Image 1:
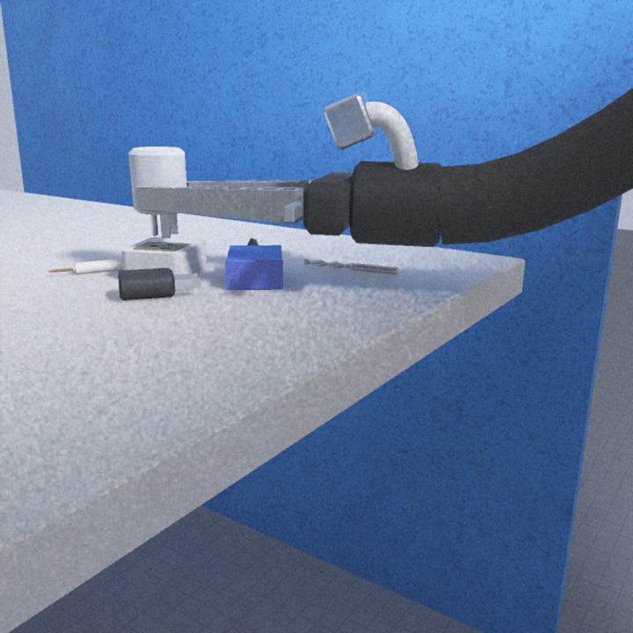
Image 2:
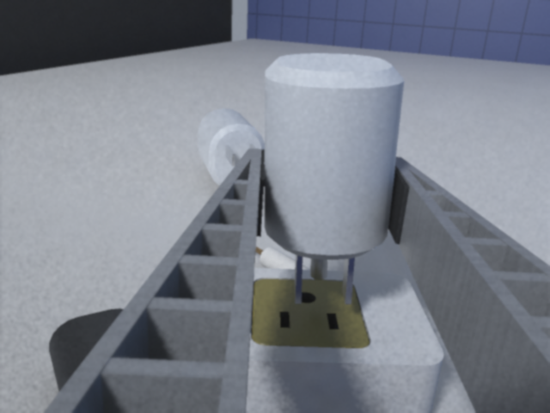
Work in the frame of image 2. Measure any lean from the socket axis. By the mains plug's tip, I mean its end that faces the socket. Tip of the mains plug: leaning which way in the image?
Right
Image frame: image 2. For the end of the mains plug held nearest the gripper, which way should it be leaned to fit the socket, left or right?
right
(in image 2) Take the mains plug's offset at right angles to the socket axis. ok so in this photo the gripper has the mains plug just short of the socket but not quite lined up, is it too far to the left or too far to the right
too far to the right
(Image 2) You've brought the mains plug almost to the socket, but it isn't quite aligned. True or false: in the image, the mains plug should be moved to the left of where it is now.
True
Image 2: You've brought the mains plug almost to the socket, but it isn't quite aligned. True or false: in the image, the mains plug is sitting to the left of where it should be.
False
